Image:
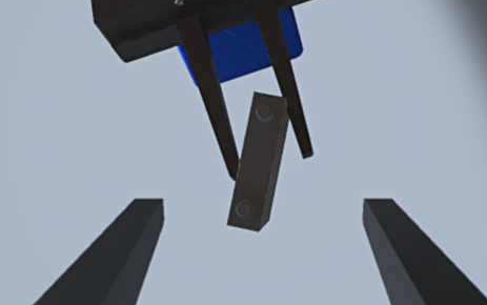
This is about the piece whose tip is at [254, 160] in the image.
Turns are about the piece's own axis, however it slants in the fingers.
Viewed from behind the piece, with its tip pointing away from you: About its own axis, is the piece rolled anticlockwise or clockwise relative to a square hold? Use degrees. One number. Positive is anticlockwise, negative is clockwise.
29
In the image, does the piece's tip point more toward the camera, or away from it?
Toward
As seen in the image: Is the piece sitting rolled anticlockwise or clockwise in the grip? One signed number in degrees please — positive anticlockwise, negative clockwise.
-29
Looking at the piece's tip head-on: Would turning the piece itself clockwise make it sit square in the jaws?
No
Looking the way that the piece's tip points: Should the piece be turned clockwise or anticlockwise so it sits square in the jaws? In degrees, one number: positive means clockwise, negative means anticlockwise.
29
